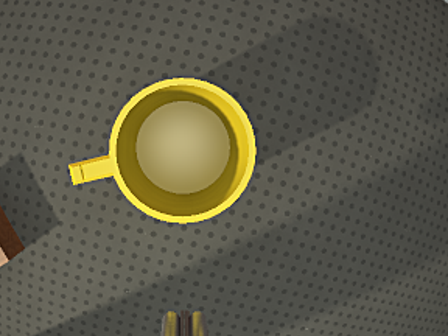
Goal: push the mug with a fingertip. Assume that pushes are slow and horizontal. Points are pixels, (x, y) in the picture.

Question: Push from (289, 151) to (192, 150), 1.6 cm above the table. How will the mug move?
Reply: It slides along with almost no turn.
